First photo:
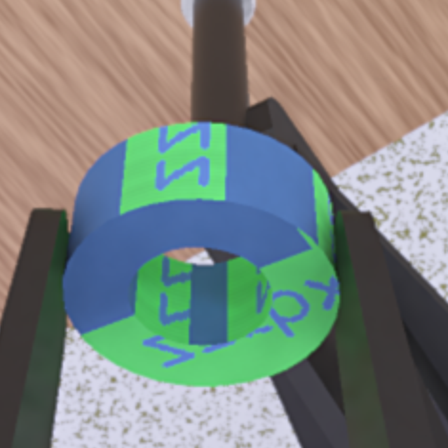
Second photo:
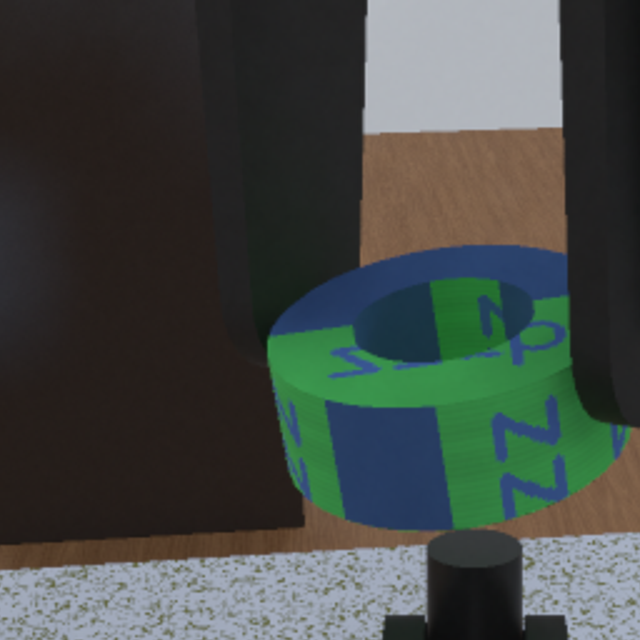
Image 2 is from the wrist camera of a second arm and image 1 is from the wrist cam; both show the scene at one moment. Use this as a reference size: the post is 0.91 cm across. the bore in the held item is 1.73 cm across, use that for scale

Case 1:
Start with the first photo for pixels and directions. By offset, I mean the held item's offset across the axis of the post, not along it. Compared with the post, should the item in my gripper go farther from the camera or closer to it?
It should go farther from the camera.
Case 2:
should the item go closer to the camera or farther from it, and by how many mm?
farther from the camera, 2.2 mm
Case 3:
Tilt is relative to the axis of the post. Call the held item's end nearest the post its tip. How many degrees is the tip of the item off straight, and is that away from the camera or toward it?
13°, toward the camera
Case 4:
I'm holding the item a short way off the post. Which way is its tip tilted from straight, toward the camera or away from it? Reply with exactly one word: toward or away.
toward
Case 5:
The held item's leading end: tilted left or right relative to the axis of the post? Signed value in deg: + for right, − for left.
+1
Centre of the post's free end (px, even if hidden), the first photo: (222, 186)
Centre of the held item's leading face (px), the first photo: (202, 217)
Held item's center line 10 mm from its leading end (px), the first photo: (200, 282)
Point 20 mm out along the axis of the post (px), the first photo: (224, 283)
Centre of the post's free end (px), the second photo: (474, 547)
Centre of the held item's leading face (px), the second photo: (460, 433)
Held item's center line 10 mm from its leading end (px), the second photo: (446, 340)
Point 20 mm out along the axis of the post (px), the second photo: (473, 341)
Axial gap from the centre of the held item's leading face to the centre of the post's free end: 10.0 mm
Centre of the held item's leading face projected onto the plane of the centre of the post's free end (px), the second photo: (460, 534)
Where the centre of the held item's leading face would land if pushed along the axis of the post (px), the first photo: (202, 172)
